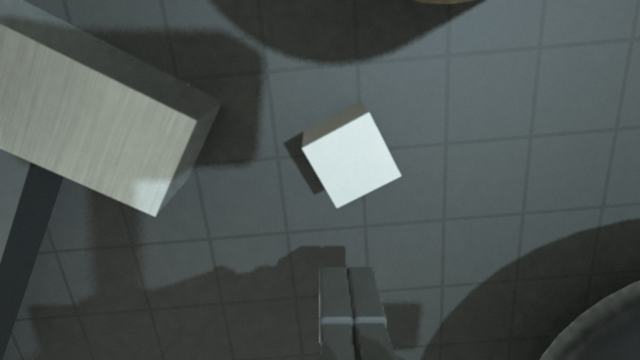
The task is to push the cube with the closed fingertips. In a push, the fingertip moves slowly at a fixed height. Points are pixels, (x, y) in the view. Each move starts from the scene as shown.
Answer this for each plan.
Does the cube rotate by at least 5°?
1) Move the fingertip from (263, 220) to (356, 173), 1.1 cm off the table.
Yes.
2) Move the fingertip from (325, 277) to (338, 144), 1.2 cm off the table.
Yes.
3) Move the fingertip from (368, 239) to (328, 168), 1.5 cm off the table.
Yes.
